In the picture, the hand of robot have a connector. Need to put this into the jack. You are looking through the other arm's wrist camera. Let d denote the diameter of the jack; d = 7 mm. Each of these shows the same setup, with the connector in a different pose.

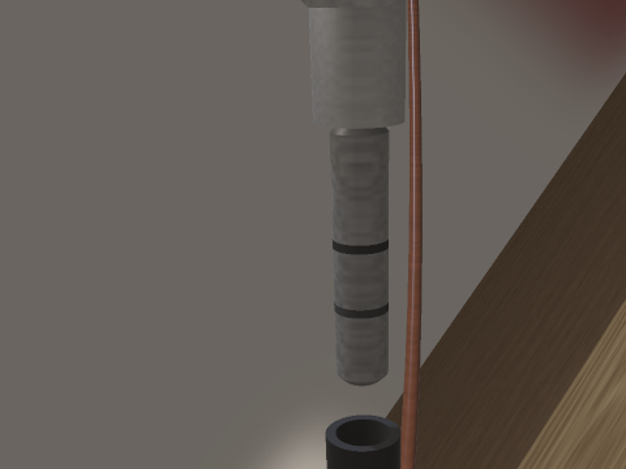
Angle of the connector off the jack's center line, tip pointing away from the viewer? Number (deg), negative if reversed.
0
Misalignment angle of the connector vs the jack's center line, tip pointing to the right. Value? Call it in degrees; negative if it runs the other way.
0

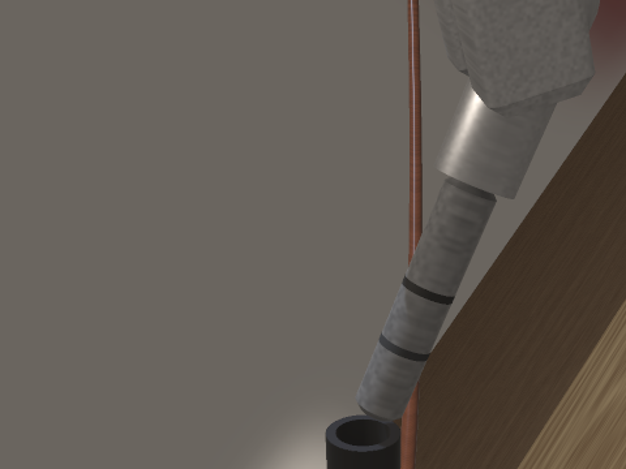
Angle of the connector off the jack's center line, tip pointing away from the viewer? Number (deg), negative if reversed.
-4
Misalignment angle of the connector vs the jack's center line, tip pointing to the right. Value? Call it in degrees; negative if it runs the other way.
-21

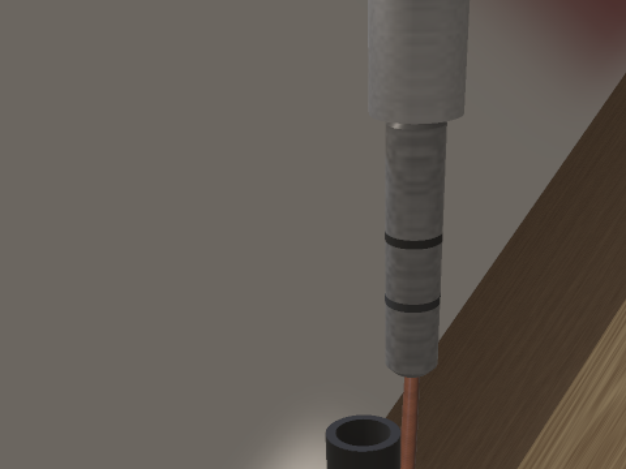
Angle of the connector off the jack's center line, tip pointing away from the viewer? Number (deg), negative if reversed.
5
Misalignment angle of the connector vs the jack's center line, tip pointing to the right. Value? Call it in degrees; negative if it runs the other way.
0

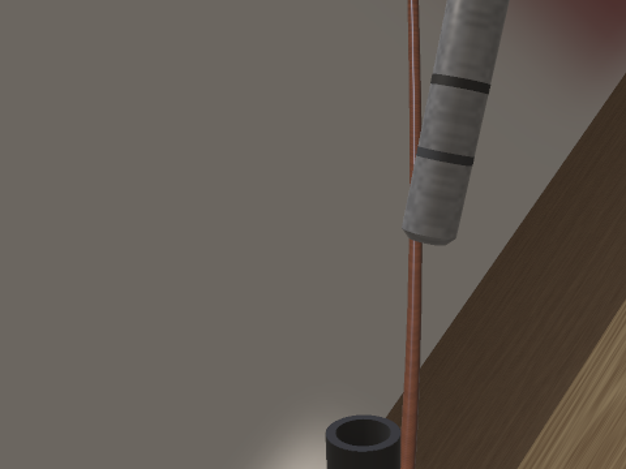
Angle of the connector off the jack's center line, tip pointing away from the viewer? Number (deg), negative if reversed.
-7
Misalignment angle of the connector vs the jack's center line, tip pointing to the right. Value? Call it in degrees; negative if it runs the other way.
-11

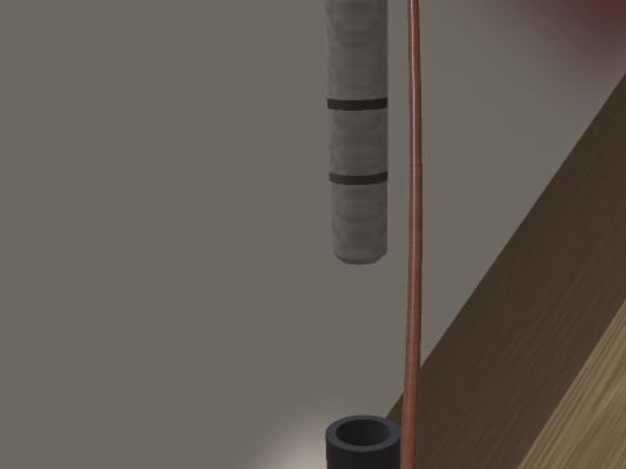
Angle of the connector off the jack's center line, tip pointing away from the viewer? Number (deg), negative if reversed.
-1
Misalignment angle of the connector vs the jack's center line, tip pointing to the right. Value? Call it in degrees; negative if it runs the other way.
0

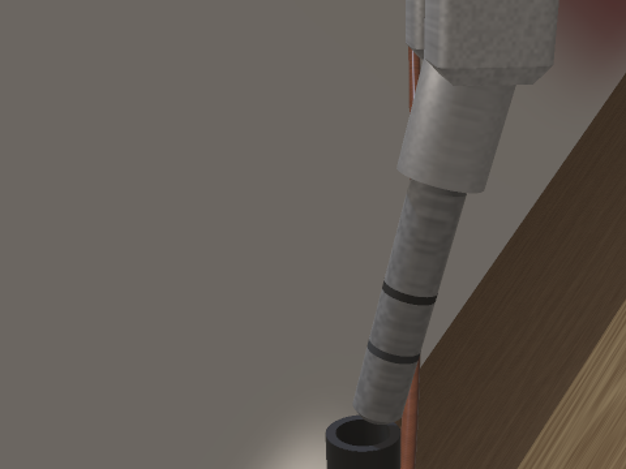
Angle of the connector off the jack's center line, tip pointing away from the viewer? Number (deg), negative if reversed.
1
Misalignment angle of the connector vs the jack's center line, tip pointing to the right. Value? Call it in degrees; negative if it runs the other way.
-14

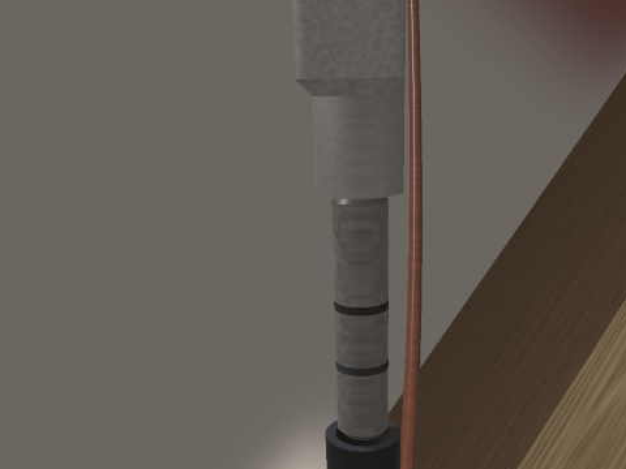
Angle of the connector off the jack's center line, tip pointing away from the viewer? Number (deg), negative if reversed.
-2
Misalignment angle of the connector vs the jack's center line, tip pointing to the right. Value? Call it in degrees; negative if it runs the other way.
0

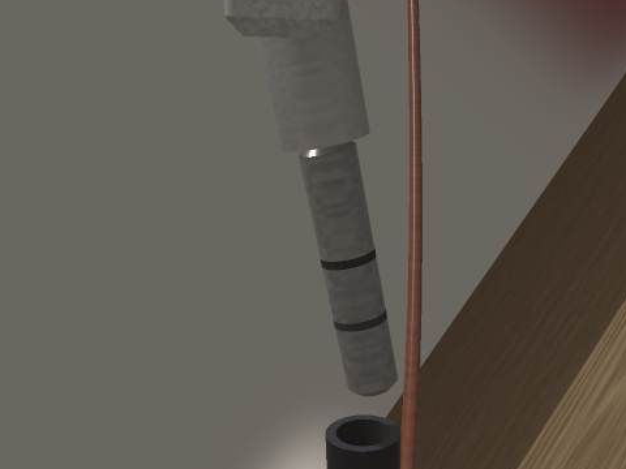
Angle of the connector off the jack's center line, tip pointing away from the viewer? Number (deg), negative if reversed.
0
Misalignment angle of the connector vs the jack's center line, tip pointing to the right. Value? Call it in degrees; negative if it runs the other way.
10
